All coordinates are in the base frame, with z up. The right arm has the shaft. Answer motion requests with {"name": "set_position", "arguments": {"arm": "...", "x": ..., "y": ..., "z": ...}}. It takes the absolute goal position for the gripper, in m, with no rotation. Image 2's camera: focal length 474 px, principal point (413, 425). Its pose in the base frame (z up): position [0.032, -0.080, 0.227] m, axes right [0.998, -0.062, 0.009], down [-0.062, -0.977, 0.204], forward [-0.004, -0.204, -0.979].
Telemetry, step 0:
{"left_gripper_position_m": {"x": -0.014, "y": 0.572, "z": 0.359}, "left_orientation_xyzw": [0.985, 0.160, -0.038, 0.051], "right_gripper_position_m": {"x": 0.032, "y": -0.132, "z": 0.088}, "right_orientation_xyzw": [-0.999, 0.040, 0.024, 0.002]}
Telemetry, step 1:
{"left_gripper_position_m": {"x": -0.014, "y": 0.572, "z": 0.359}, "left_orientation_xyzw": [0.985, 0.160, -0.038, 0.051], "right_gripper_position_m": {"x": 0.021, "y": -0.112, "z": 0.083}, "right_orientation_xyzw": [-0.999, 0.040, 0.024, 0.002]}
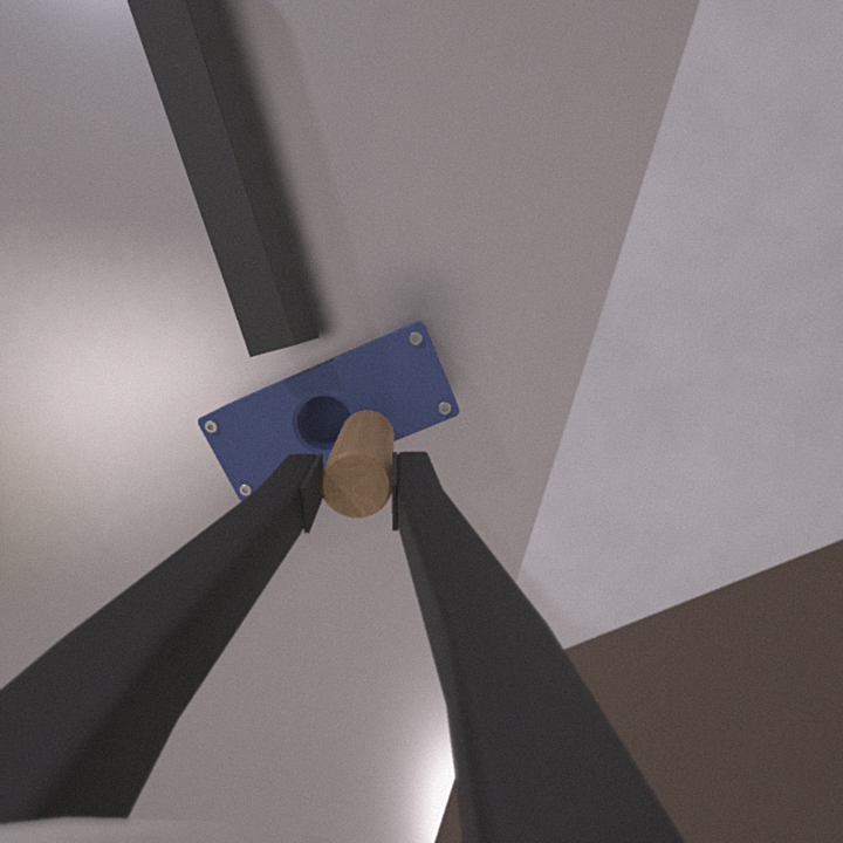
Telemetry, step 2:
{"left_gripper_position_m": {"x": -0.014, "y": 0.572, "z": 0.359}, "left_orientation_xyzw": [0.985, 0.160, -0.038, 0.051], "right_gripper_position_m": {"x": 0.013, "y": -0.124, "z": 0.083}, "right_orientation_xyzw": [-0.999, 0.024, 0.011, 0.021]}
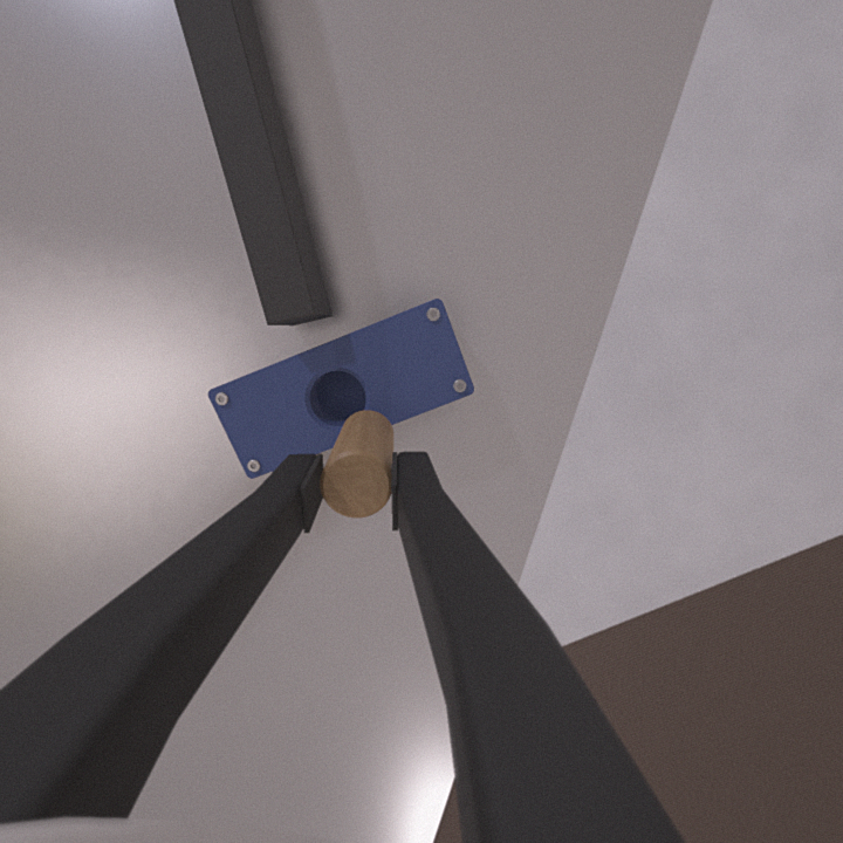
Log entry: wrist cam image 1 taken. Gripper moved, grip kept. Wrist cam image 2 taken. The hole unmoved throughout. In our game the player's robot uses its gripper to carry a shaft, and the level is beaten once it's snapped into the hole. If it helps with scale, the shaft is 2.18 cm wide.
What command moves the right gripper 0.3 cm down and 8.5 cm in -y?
{"name": "set_position", "arguments": {"arm": "right", "x": 0.013, "y": -0.209, "z": 0.080}}
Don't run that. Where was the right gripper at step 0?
{"x": 0.032, "y": -0.132, "z": 0.088}
